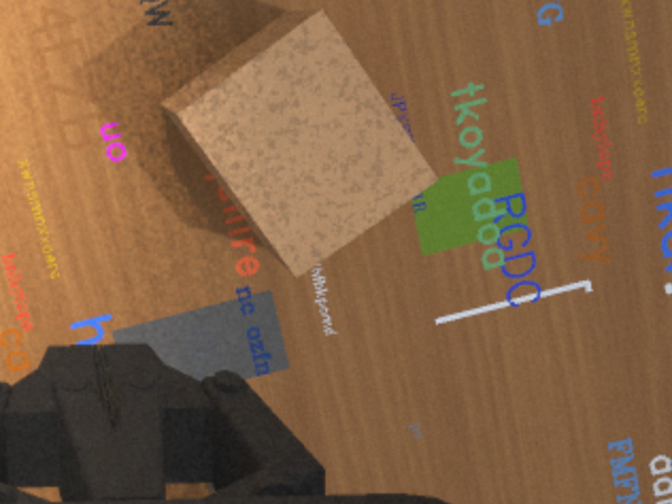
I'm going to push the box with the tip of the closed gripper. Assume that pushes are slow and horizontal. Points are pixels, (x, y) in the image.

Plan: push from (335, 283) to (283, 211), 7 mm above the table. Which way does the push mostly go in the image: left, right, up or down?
up

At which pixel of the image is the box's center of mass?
(291, 139)

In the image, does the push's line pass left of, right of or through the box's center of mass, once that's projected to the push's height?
Left of it

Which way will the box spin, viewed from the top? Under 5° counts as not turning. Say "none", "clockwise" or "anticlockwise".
clockwise
